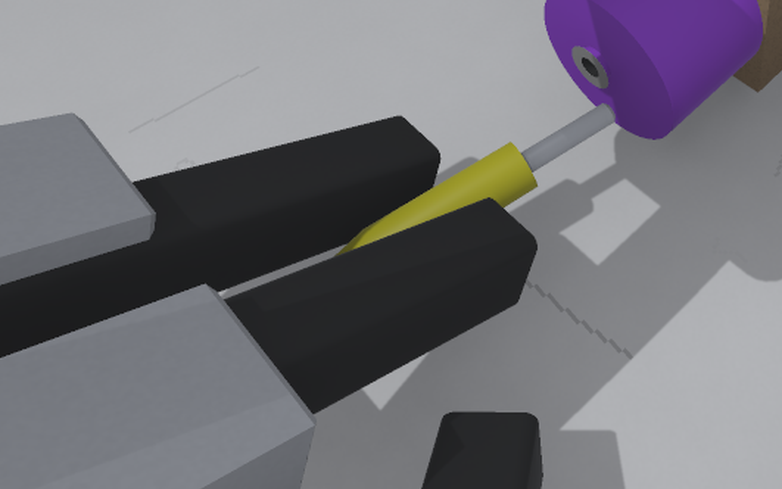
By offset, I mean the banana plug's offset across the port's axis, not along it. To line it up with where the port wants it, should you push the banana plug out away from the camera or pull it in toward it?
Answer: Push out
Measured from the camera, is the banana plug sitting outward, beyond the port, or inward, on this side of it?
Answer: Inward
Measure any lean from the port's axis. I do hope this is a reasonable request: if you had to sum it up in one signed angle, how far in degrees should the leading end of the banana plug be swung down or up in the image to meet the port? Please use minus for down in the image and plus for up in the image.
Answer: +9°
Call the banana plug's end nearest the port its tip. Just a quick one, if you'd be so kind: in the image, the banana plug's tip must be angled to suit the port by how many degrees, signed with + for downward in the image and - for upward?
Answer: -9°
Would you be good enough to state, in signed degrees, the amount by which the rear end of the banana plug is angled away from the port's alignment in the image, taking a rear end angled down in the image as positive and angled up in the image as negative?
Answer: -9°
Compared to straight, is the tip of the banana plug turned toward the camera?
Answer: Yes
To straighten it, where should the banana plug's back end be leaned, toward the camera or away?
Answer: It should be leaned toward the camera.
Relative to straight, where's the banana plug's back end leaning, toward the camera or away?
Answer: It's leaning away from the camera.
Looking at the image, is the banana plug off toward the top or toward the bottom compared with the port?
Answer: It's off toward the bottom of the image.
